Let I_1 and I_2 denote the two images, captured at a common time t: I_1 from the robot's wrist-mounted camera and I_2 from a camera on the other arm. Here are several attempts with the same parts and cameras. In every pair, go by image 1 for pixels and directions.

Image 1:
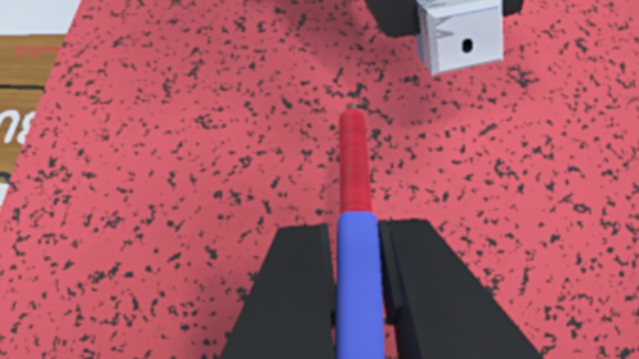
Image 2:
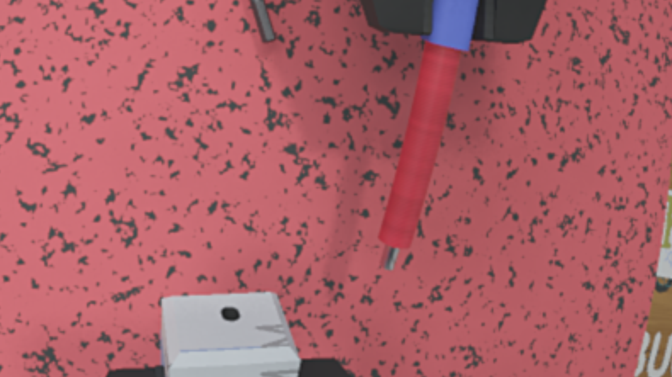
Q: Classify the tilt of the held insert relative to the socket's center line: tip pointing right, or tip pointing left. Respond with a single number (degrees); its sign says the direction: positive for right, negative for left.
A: 7
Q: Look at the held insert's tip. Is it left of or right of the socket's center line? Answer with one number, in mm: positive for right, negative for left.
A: -29.4
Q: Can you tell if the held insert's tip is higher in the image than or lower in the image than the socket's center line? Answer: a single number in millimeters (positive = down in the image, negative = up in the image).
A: 17.4

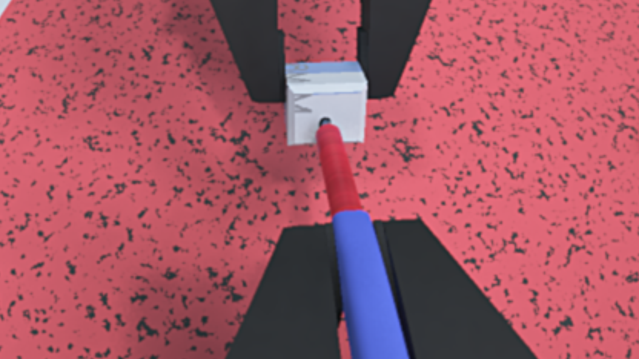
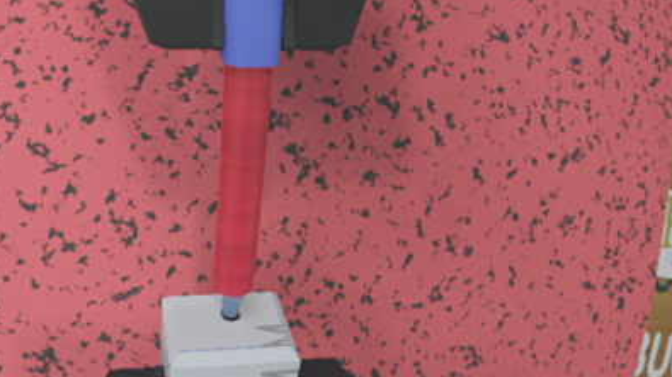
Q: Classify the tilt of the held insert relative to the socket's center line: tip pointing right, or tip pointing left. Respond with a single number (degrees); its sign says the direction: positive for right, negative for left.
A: 0
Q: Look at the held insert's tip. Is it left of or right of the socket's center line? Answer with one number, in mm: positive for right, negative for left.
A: 0.0
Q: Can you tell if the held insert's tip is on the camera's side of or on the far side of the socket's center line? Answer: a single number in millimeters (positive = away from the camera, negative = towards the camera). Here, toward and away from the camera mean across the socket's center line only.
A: 0.1

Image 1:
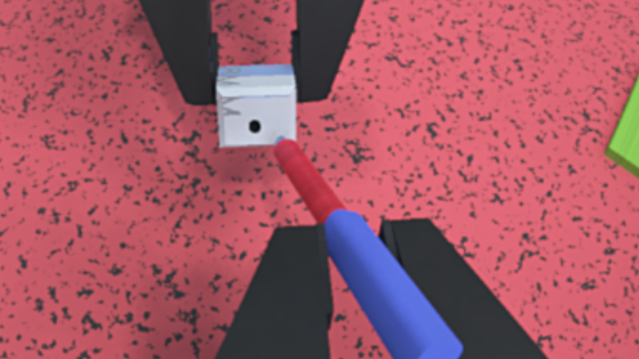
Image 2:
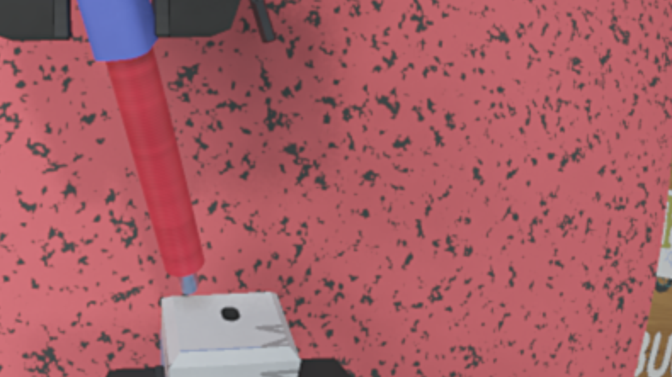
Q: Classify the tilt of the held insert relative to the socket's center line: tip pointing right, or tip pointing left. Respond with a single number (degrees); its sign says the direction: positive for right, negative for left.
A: -14
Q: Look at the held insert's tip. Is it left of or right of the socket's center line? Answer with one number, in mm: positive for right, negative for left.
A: 6.5
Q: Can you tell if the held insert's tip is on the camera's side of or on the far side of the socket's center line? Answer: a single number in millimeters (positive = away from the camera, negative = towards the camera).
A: 2.8

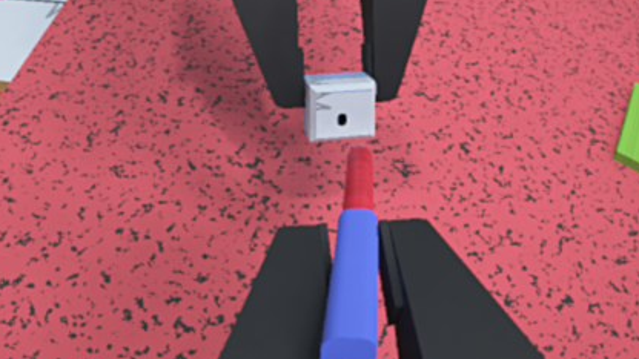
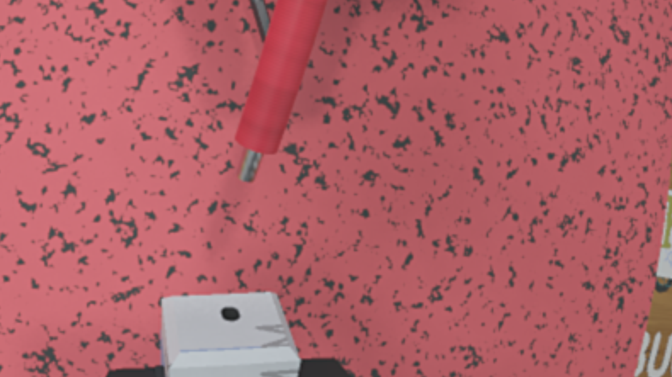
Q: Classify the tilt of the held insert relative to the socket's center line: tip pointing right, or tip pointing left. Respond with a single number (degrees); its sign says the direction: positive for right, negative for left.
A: 15
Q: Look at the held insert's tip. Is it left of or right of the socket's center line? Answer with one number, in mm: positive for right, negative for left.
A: -0.6
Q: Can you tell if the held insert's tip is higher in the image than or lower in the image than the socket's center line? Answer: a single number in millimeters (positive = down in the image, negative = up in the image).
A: 0.8

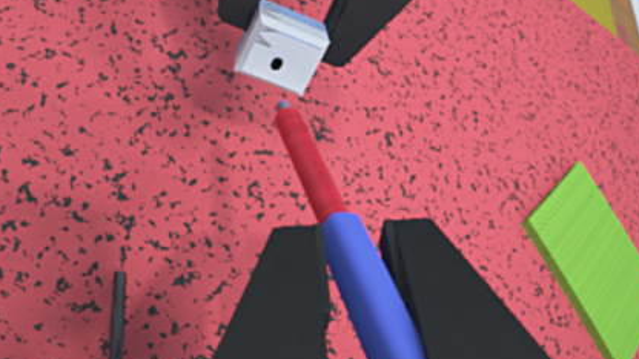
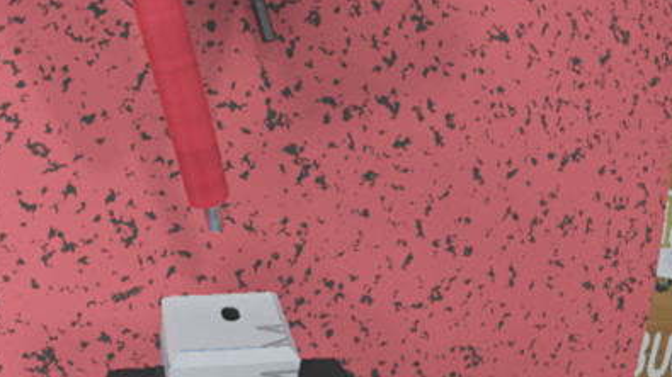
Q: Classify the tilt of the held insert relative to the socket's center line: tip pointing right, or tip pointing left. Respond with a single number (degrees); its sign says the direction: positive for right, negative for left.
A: -13
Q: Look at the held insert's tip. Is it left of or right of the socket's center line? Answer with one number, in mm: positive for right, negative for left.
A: 0.6
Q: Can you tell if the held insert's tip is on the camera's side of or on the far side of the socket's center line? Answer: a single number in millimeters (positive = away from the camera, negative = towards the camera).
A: 4.8
